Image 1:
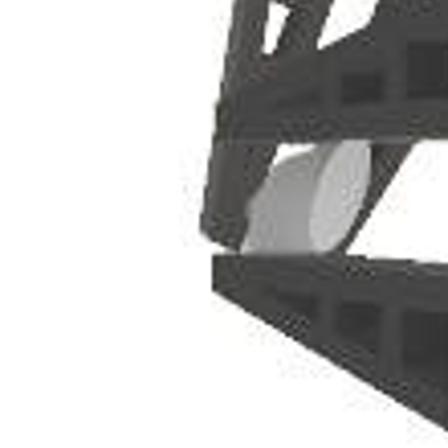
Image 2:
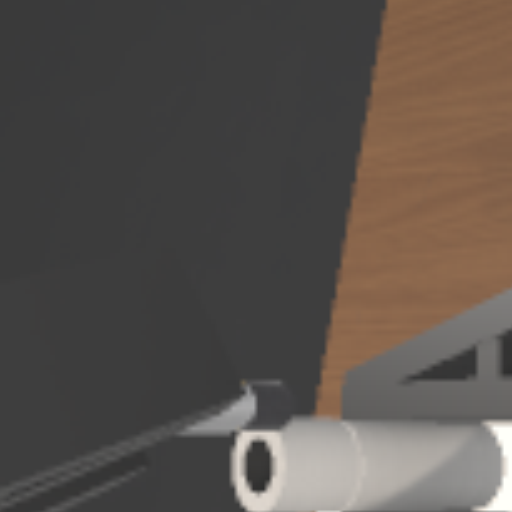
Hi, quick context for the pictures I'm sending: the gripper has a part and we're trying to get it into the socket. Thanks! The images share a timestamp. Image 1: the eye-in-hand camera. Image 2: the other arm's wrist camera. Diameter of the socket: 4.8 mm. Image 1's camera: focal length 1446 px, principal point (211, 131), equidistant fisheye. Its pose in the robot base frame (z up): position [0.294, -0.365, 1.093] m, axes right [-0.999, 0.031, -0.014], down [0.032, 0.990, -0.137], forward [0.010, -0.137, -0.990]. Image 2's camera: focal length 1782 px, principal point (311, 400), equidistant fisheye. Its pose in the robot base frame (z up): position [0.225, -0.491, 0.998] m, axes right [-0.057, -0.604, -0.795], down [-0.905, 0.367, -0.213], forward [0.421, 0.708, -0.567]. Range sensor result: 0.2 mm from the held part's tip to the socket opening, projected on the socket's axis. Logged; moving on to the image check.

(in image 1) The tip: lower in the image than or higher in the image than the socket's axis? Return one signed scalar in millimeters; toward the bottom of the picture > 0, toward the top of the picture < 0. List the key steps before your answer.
Tip at (262, 209), socket at (290, 250)
Gap along the axis ≈ 0.2 mm
Pushed straight in, it lands at (261, 209)
Its miss has a component of 40.3 px toward the top of the picture
Scale that way ≈ 8.06 px/mm
Offset = 40.3 / 8.06 = 5.0 mm
So: -5.0
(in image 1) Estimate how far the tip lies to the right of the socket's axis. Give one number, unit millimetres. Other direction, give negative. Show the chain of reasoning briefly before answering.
Tip at (262, 209), socket at (290, 250)
Gap along the axis ≈ 0.2 mm
Pushed straight in, it lands at (261, 209)
Its miss has a component of 28.6 px left
Scale that way ≈ 7.82 px/mm
Offset = 28.6 / 7.82 = 3.7 mm
So: -3.7
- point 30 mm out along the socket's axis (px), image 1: (352, 254)
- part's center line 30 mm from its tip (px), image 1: (323, 196)
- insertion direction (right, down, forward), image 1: [-0.16, 0.06, 0.98]
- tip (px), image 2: (278, 406)
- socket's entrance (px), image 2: (258, 465)
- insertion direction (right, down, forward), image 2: [0.82, 0.02, 0.58]
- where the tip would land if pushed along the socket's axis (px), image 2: (281, 406)
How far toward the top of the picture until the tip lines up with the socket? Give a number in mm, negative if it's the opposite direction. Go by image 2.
-5.2
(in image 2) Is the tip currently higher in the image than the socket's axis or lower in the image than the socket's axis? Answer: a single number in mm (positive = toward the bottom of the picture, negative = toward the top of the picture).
-5.2
